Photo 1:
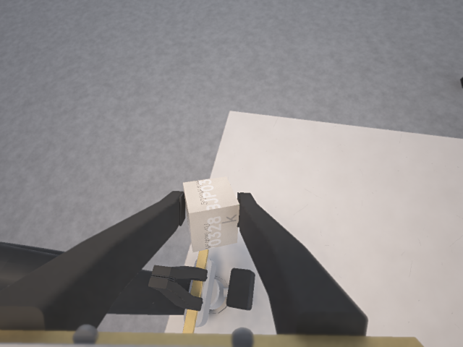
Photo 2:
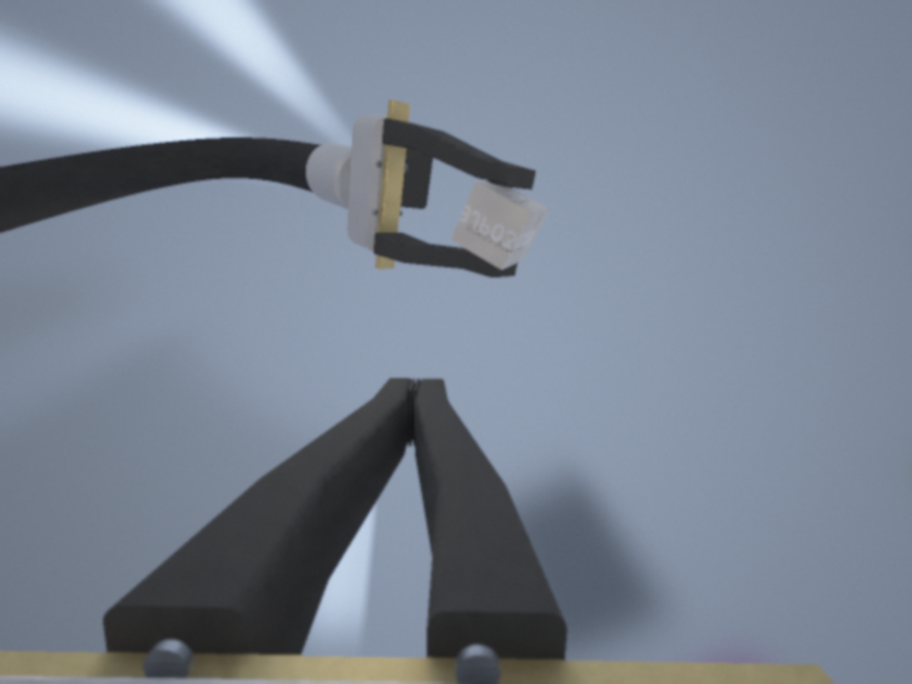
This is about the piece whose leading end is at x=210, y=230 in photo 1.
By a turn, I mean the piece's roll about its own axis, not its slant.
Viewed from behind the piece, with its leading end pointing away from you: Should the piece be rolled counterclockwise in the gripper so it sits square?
No
